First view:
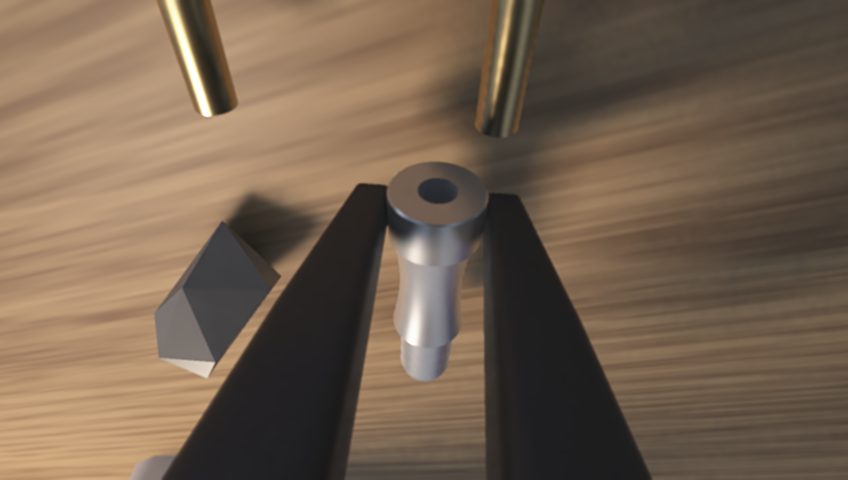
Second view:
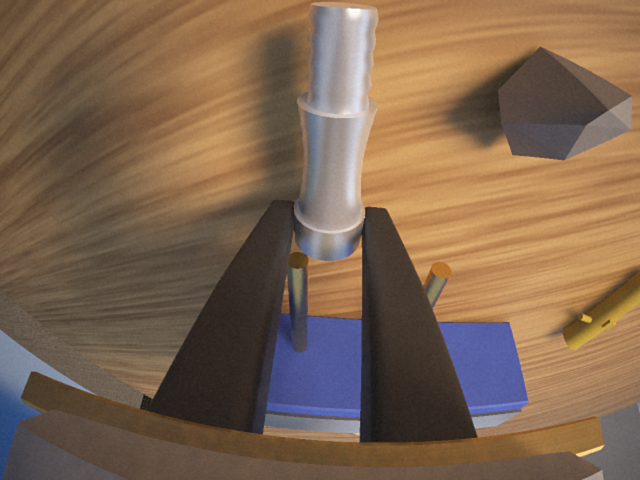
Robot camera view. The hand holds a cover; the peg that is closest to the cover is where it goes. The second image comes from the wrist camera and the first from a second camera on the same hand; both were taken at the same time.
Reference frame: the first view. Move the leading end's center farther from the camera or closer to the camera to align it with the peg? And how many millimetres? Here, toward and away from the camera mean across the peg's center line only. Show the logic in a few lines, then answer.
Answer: The first view: leading end at (437, 190), peg at (496, 125)
The second view: leading end at (327, 236), peg at (297, 260)
Let g be the gap along the axis, d the offset away from the first view's camera, and s the offset to the right in the first view
s ≈ -7.5 mm
In the first view it looks 11.0 mm out along the axis: 0.86 g - 0.52 d - 0.03 s = 11.0
In the second view it looks 5.5 mm out along the axis: 0.65 g + 0.75 d + 0.05 s = 5.5
Solving: g = 11.3 mm, d = -2.0 mm
Answer: farther, 2.0 mm
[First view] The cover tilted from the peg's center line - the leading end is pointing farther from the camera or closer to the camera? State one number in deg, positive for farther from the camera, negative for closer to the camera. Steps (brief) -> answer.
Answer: Leading end at (437, 190)
50 mm back along its center line: (425, 356)
If it were straight, that would be at (425, 356)
The difference has a component of 0.0 px closer to the camera
At about 3.8 px/mm, that's 0.0 / 3.8 = 0.0 mm
Its tail end leans asin(0.0 / 50) = 0° that way
Answer: 0
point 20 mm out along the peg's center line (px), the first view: (479, 226)
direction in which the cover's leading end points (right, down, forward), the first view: [0.04, -0.70, -0.71]
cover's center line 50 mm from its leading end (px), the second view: (343, 17)
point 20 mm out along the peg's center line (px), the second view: (296, 202)
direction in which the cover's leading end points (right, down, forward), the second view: [-0.04, 0.70, 0.71]
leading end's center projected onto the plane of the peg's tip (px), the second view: (325, 266)
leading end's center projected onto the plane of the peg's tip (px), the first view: (442, 127)
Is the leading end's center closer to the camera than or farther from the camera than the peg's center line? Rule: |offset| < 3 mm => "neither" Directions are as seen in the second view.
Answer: neither
